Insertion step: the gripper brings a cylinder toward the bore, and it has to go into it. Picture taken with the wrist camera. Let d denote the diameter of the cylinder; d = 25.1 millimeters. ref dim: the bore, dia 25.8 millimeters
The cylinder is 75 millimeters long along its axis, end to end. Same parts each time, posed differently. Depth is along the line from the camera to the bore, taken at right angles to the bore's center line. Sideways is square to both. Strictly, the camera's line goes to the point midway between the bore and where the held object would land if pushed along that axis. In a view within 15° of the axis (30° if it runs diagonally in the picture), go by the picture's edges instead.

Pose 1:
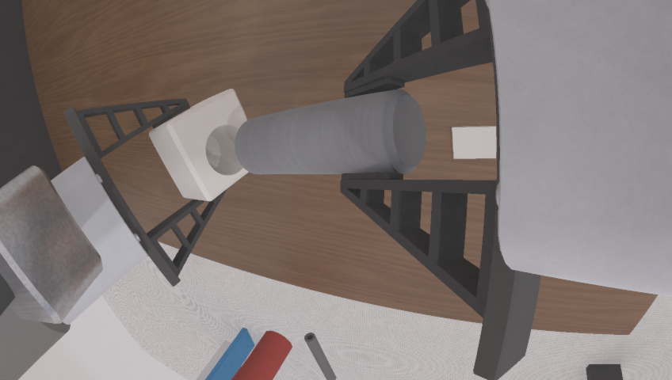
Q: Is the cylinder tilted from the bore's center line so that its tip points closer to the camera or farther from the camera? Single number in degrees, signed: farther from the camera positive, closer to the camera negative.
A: 0

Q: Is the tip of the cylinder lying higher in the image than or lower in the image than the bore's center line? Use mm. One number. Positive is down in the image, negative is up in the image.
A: 0
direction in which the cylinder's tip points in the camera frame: [-0.77, -0.04, 0.64]
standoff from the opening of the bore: 25 mm

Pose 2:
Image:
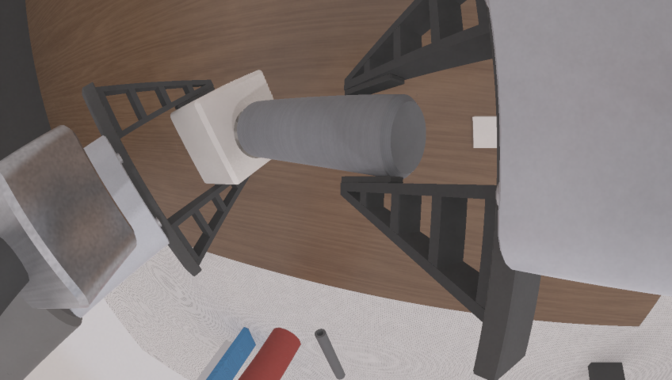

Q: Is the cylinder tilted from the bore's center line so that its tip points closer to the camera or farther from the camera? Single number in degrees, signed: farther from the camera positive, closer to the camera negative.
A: 3

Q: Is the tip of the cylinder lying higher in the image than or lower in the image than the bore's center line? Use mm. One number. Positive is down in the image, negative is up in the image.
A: -1
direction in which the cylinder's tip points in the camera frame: [-0.75, -0.17, 0.64]
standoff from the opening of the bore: 12 mm

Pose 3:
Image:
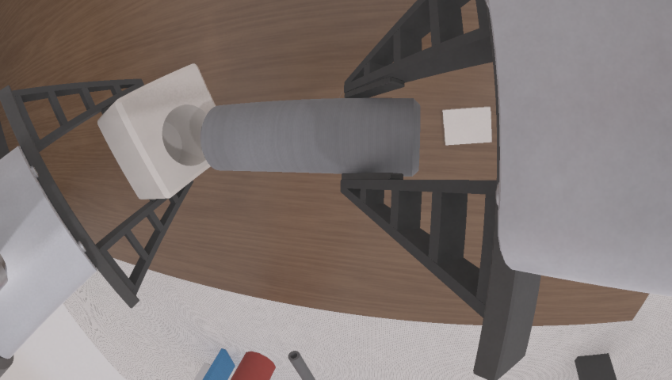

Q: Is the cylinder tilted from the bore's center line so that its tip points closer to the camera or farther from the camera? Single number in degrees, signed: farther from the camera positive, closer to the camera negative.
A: -18

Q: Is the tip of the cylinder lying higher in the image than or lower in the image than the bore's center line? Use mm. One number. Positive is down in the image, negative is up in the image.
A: 5
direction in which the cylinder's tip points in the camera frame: [-0.97, -0.05, 0.23]
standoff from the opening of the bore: 14 mm

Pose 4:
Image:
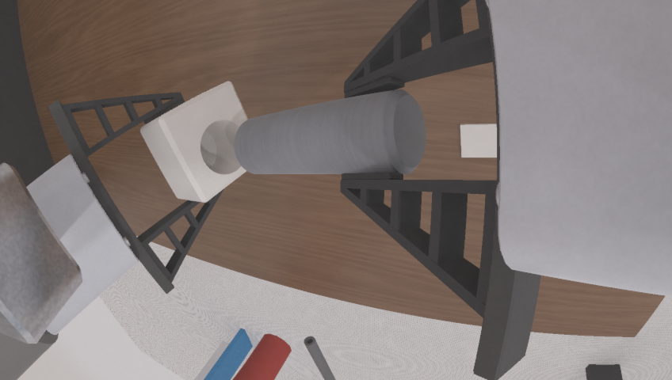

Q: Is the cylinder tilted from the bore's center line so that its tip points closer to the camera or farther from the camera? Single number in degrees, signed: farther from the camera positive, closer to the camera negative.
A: 0

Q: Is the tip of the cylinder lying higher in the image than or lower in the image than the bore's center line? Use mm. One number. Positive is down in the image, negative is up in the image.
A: 2
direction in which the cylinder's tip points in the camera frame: [-0.78, -0.04, 0.63]
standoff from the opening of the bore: 16 mm

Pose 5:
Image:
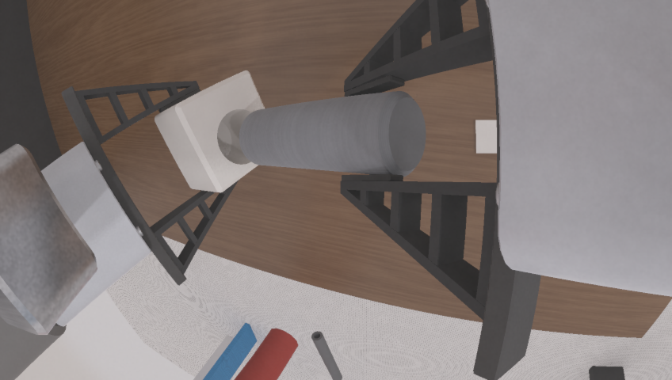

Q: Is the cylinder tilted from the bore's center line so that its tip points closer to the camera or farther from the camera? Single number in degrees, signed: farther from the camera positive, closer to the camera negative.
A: 2

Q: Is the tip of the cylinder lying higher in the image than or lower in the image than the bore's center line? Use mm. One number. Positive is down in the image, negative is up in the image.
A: 2
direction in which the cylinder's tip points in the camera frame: [-0.74, -0.11, 0.67]
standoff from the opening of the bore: 9 mm

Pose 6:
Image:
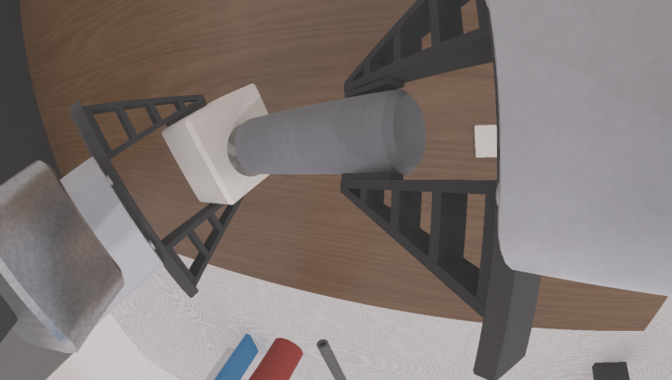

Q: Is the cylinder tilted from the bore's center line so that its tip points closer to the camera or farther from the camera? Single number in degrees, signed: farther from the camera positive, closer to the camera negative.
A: 0

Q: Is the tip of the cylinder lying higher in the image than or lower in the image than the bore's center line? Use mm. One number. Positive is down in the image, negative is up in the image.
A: -1
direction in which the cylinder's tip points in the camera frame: [-0.77, -0.04, 0.64]
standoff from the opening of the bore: 8 mm

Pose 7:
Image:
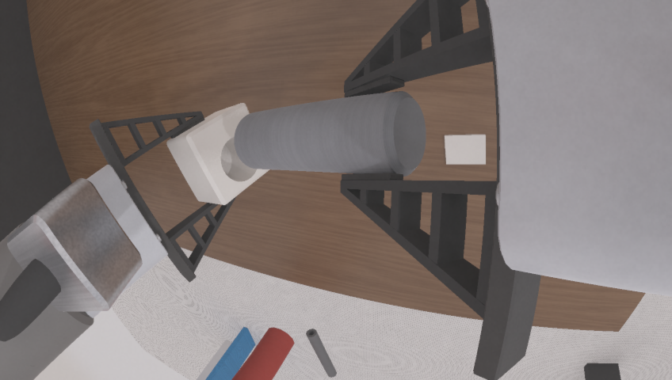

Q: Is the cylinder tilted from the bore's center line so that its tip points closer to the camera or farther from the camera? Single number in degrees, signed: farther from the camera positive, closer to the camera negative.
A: 0

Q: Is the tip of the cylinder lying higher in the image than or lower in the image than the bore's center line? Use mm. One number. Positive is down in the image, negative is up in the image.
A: -8
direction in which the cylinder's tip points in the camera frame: [-0.78, -0.08, 0.63]
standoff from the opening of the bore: 37 mm

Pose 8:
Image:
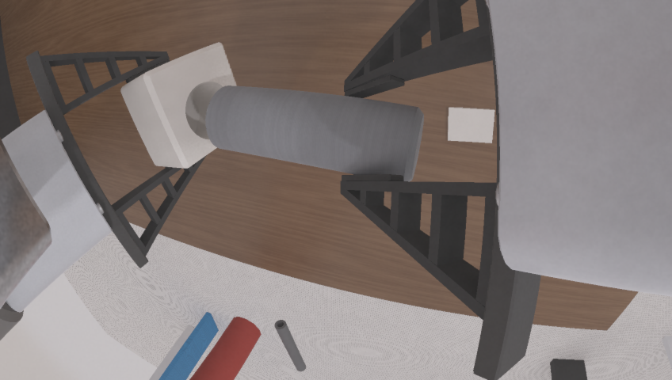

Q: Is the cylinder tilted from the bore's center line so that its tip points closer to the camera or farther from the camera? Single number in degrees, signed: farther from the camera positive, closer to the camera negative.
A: -15

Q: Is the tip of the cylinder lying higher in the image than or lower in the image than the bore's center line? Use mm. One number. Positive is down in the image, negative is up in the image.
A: 4
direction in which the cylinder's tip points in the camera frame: [-0.94, -0.21, 0.26]
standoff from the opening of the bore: 15 mm
